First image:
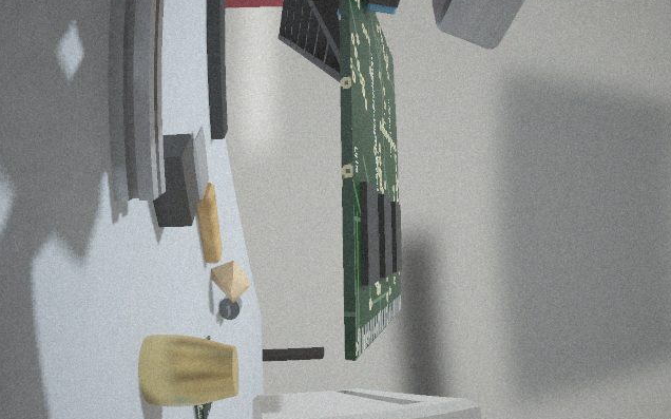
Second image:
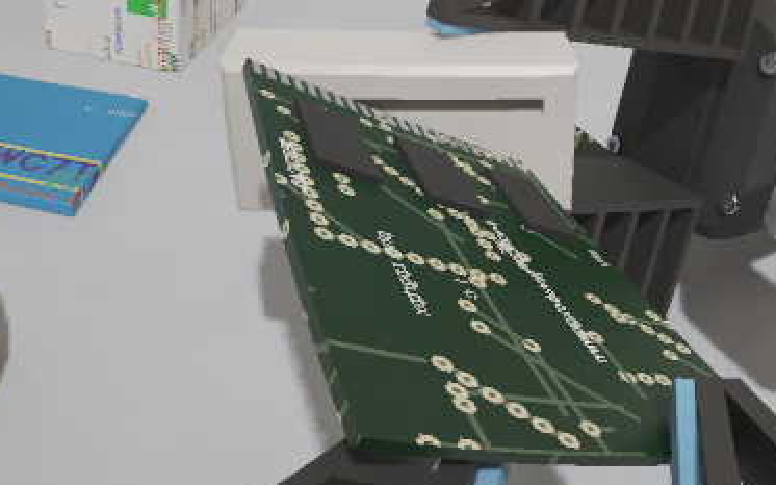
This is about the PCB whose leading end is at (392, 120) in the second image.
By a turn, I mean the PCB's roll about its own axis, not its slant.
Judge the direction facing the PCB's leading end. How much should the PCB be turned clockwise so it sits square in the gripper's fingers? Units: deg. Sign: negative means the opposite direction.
29
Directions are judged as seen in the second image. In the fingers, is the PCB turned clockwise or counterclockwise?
Clockwise
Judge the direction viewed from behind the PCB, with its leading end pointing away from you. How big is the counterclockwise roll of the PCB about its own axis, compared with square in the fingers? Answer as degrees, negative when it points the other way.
-29
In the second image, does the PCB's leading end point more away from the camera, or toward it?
Away
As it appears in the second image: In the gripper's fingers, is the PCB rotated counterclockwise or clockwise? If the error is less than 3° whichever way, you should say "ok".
Clockwise
